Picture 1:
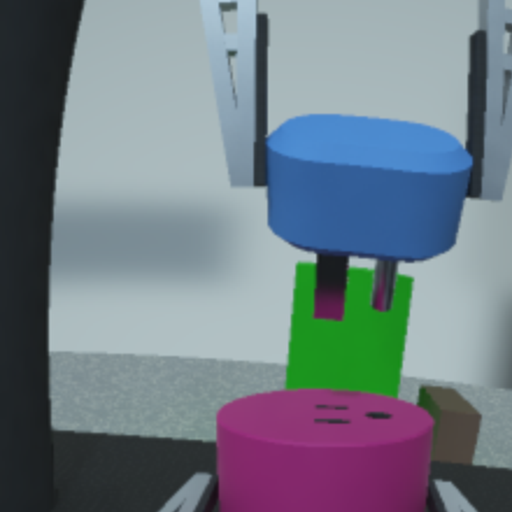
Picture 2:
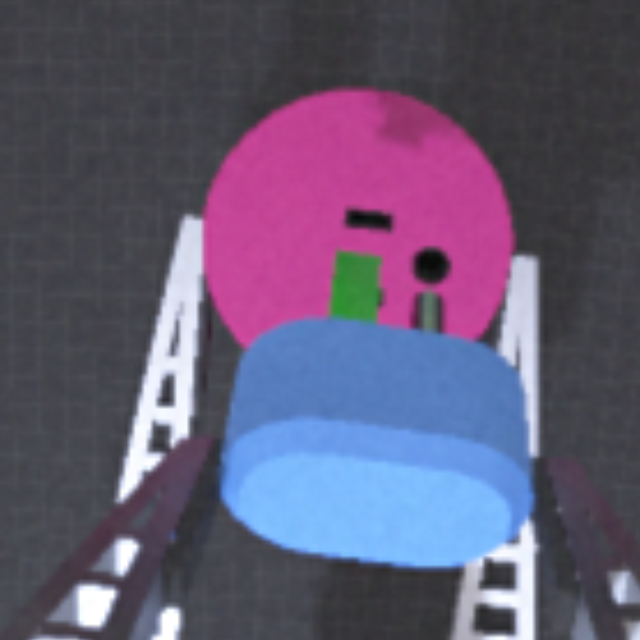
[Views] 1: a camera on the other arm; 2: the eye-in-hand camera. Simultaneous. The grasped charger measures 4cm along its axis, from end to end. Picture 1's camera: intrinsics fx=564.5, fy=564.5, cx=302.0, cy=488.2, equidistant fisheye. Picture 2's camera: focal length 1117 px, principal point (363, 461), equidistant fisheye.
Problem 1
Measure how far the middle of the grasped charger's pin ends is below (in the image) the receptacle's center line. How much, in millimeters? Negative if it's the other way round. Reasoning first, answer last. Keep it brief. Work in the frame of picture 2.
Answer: Tip at (387, 295), receptacle at (395, 261)
Gap along the axis ≈ 25.8 mm
Pushed straight in, it lands at (388, 274)
Its miss has a component of 12.9 px down in the image
Scale that way ≈ 5.98 px/mm
Offset = 12.9 / 5.98 = 2.2 mm
So: 2.2
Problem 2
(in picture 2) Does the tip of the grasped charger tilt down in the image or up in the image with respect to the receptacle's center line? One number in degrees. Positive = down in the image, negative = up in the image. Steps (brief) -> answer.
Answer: Tip at (387, 295)
30 mm back along its center line: (378, 450)
If it were straight, that would be at (385, 330)
The difference has a component of 128.8 px down in the image
At about 8.14 px/mm, that's 128.8 / 8.14 = 15.8 mm
Its tail end leans asin(15.8 / 30) = 32° that way, so its tip points up in the image
So: -32
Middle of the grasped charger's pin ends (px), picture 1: (354, 304)
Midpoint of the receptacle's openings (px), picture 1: (353, 414)
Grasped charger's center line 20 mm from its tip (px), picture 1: (362, 224)
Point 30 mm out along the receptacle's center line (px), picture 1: (358, 285)
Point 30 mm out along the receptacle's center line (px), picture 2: (395, 284)
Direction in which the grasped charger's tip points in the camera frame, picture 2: [0.05, -0.75, 0.66]
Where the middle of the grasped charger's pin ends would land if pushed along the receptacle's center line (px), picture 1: (350, 416)
